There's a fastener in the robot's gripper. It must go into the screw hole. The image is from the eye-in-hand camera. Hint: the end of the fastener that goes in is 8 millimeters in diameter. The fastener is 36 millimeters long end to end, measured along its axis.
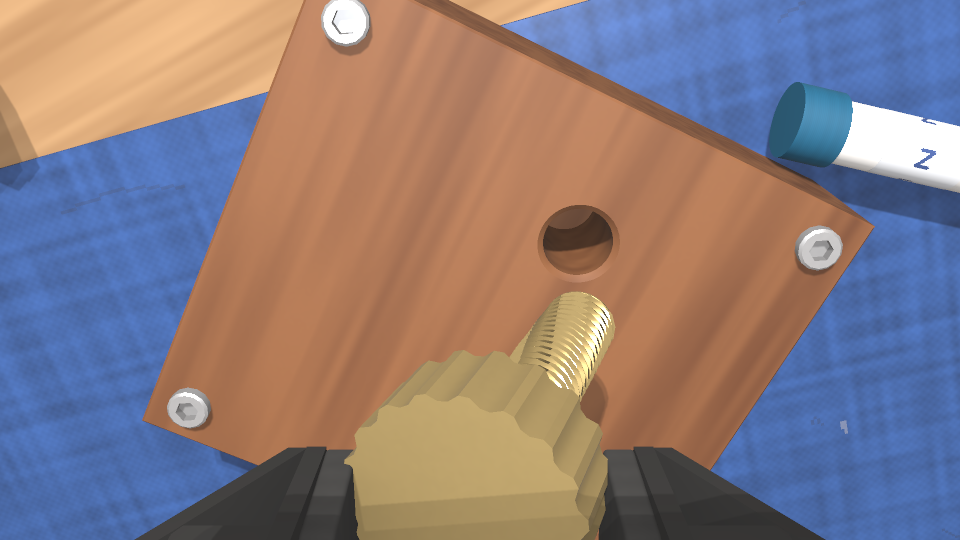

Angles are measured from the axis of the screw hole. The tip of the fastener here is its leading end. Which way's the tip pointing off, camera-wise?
Away from the camera.
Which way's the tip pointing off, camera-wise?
Away from the camera.
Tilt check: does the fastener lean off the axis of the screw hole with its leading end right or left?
Right
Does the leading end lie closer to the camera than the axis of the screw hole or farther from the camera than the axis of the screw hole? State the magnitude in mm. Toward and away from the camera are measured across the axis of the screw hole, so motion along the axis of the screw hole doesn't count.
Farther, 1.3 mm
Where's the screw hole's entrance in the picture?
(578, 244)
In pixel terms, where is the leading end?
(579, 323)
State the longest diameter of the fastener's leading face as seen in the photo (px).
71 px
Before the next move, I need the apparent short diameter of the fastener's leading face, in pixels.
62 px
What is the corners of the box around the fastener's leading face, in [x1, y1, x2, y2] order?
[546, 290, 614, 355]
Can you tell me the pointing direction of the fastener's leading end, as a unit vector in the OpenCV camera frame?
[0.34, -0.33, 0.88]
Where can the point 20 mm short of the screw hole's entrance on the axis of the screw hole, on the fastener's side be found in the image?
(597, 305)
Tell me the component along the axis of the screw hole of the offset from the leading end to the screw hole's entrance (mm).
20.5 mm
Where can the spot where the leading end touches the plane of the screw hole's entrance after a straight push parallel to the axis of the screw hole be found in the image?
(563, 257)
